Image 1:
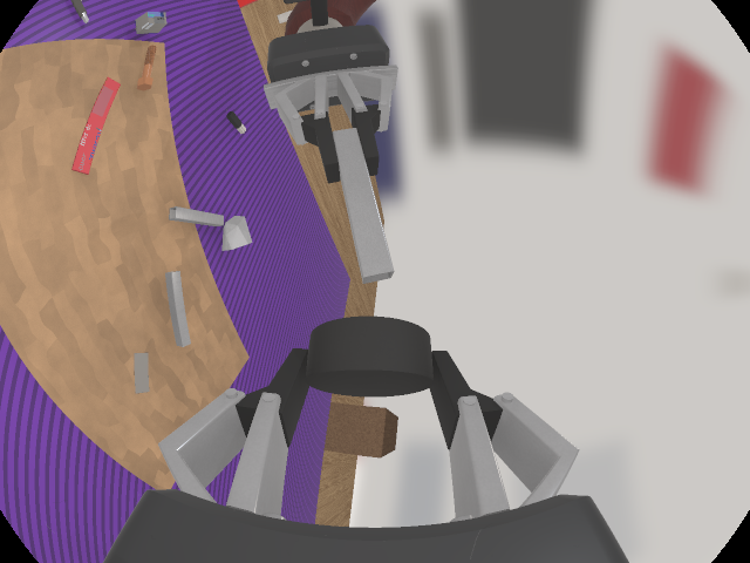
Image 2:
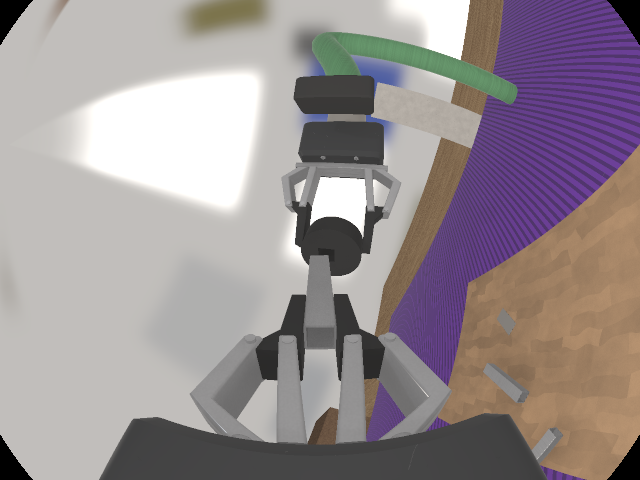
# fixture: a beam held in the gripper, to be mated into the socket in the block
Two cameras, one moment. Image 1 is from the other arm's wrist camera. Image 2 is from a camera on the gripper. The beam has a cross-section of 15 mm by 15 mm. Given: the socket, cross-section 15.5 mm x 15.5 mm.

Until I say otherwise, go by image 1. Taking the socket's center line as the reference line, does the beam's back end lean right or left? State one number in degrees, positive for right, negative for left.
-13
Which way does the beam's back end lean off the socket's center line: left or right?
left
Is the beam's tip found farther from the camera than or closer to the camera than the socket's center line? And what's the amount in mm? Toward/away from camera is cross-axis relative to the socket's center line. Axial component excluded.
closer, 15.2 mm
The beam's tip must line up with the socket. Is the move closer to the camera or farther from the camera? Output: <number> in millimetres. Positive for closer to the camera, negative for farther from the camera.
-15.2
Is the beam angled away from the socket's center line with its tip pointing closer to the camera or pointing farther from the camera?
farther
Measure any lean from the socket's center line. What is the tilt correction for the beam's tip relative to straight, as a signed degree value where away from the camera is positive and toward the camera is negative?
-22°
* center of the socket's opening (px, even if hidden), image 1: [378, 343]
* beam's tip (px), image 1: [378, 277]
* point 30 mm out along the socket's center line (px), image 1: [378, 291]
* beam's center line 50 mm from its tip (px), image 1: [357, 191]
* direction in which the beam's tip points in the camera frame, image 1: [0.22, 0.95, -0.20]
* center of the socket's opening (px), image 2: [326, 255]
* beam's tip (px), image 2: [319, 263]
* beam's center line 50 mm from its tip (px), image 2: [319, 294]
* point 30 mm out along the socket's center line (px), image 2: [319, 277]
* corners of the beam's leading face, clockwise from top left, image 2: [309, 255], [328, 255], [328, 272], [310, 272]
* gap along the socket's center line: 28.4 mm
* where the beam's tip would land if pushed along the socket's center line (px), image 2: [326, 242]
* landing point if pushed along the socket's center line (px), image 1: [377, 331]
